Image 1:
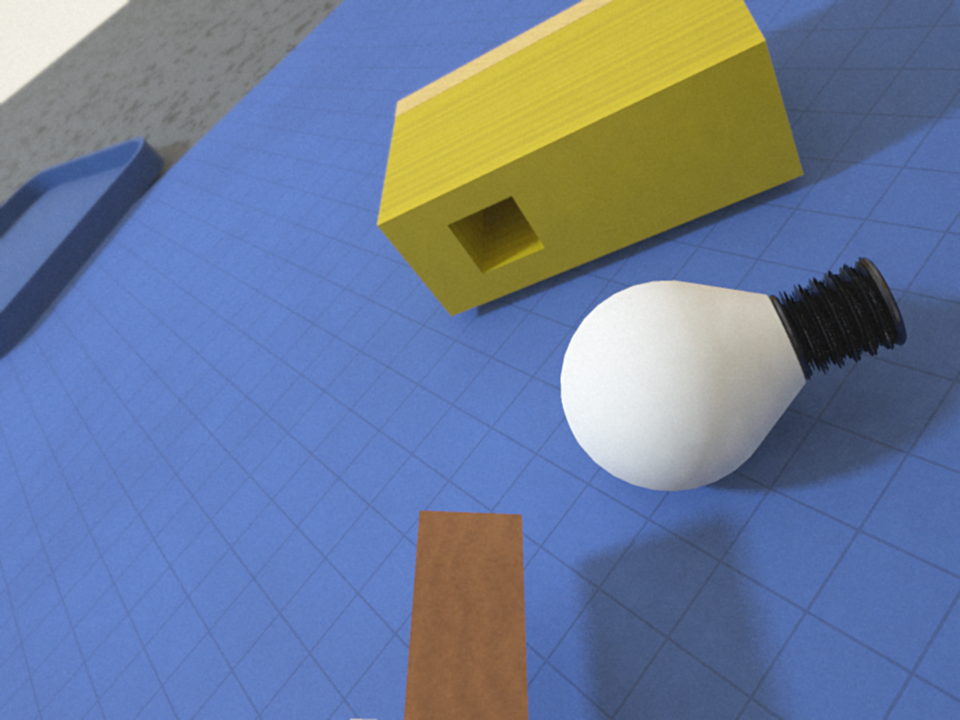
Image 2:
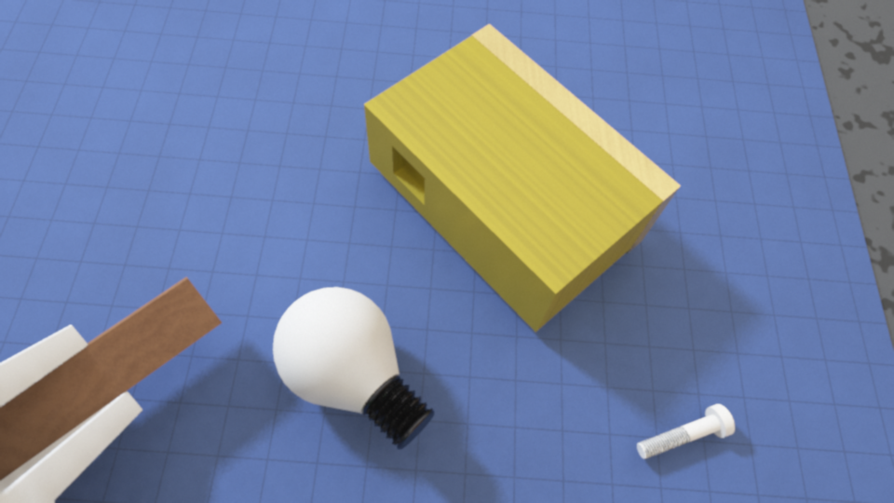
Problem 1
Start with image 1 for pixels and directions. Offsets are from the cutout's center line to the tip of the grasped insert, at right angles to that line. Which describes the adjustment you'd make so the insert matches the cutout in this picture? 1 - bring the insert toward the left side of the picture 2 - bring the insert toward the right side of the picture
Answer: 2

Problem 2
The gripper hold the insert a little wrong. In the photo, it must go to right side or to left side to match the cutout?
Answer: Right side

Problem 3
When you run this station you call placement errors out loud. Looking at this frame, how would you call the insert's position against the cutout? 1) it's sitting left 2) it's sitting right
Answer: 1

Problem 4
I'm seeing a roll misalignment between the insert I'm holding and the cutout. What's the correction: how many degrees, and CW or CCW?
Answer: 33° CCW

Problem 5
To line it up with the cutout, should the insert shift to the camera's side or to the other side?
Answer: the camera's side
